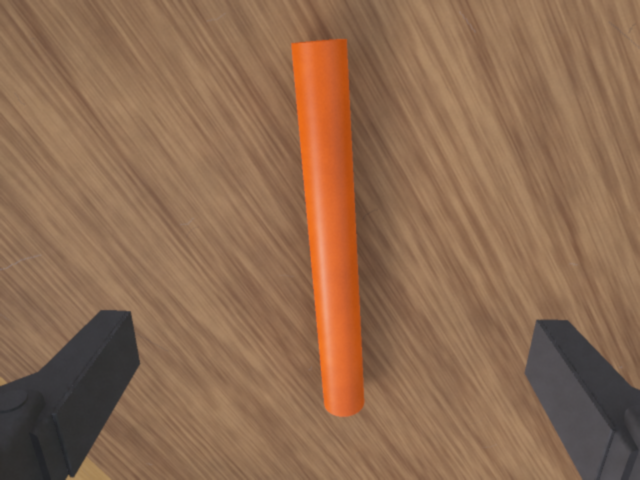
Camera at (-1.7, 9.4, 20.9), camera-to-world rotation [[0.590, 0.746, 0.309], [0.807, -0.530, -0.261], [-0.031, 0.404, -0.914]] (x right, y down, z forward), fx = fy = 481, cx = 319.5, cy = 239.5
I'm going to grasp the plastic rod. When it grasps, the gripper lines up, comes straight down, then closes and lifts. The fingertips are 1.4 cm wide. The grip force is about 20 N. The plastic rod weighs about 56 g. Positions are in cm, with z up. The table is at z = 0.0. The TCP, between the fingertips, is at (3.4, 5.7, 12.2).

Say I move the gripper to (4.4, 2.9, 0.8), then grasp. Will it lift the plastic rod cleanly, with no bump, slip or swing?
Yes

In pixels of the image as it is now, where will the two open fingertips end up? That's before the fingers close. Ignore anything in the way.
(202, 235) and (390, 238)

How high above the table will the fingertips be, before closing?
0.8 cm
